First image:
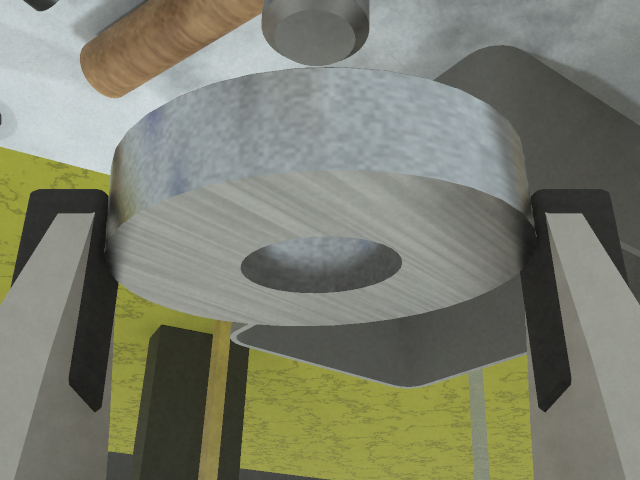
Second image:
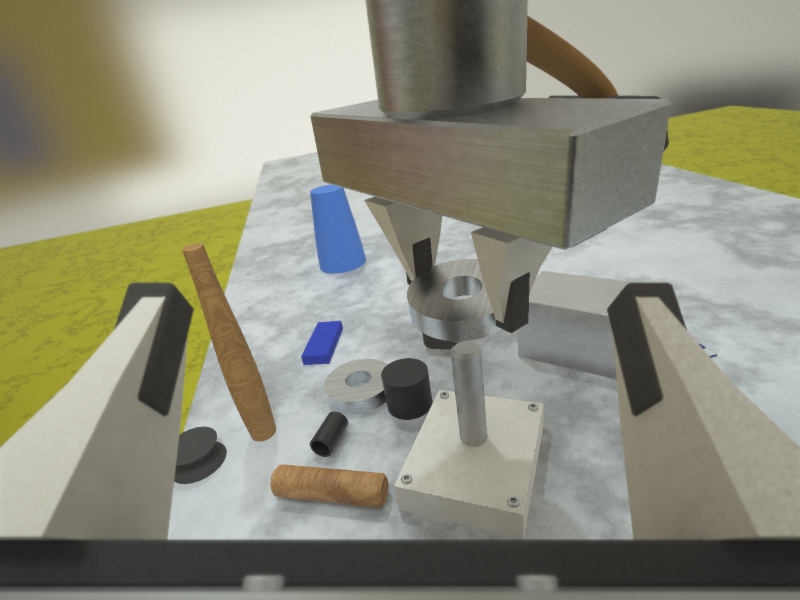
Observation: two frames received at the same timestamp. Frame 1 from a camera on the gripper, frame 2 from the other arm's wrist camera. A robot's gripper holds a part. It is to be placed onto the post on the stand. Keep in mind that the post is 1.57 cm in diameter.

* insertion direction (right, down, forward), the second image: [0.14, 0.86, 0.48]
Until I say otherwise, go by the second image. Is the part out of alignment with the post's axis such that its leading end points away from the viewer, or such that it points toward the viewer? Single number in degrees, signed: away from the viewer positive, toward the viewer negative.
7
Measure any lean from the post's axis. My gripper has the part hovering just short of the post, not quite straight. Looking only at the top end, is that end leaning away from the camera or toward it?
Toward the camera.
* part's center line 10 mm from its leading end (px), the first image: x=321, y=255
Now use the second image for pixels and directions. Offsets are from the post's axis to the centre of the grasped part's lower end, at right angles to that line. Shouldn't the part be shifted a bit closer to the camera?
No
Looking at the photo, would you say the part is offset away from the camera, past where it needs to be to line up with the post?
No
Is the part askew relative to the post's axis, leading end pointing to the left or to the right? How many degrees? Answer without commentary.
1° right
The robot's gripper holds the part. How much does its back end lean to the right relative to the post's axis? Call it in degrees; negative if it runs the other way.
-1
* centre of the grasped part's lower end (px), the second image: x=463, y=307
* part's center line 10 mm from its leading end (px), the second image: x=461, y=290
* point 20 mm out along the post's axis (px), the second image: x=462, y=313
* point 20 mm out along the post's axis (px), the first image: x=309, y=155
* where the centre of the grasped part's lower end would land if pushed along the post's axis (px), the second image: x=467, y=348
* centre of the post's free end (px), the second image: x=465, y=347
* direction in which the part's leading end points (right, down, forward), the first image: [-0.03, -0.92, 0.38]
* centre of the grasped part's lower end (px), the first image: x=318, y=183
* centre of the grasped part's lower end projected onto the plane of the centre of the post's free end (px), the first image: x=324, y=39
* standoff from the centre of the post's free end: 0.0242 m
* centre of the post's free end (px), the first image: x=314, y=39
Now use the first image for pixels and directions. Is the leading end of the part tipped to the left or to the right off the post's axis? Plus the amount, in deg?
4° left
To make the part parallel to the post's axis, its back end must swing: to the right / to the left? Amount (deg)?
4° left
